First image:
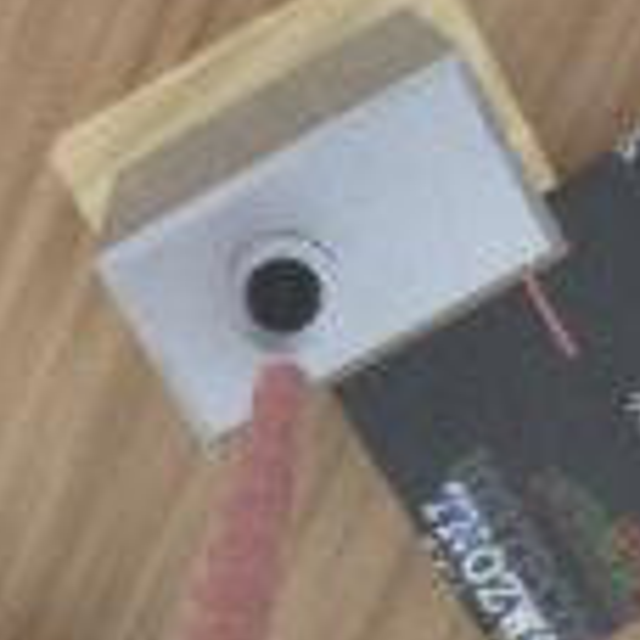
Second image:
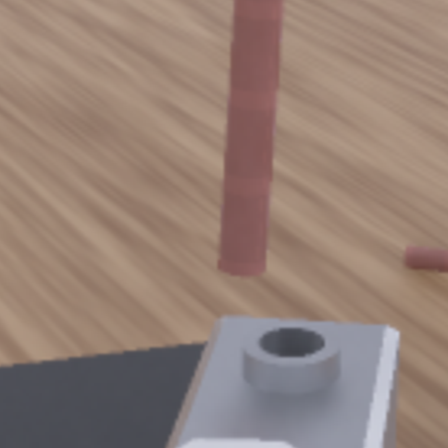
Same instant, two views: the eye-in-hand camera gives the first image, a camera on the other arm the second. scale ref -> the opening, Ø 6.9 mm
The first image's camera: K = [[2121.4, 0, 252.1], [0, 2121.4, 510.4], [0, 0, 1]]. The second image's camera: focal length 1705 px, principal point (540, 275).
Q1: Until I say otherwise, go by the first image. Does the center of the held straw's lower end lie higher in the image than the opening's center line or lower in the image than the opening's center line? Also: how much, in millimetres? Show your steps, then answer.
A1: Tip at (283, 388), opening at (283, 295)
Gap along the axis ≈ 6.5 mm
Pushed straight in, it lands at (281, 370)
Its miss has a component of 74.6 px toward the bottom of the picture
Scale that way ≈ 11.25 px/mm
Offset = 74.6 / 11.25 = 6.6 mm
=> 6.6 mm lower
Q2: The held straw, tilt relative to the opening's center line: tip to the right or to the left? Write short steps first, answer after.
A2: Tip at (283, 388)
50 mm back along its center line: (240, 578)
If it were straight, that would be at (314, 586)
The difference has a component of 73.4 px to the left
At about 16.11 px/mm, that's 73.4 / 16.11 = 4.6 mm
Its rear end leans asin(4.6 / 50) = 5° that way, so its tip points to the right
=> right
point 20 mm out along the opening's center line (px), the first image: (293, 348)
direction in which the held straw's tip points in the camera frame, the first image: [0.07, -0.29, 0.95]
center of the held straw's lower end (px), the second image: (241, 268)
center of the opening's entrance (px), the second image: (291, 342)
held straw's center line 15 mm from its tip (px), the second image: (250, 129)
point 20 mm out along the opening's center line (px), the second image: (293, 161)
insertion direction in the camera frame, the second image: [-0.07, 0.91, 0.41]
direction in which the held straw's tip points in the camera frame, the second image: [-0.12, 0.93, 0.34]
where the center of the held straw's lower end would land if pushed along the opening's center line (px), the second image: (242, 324)
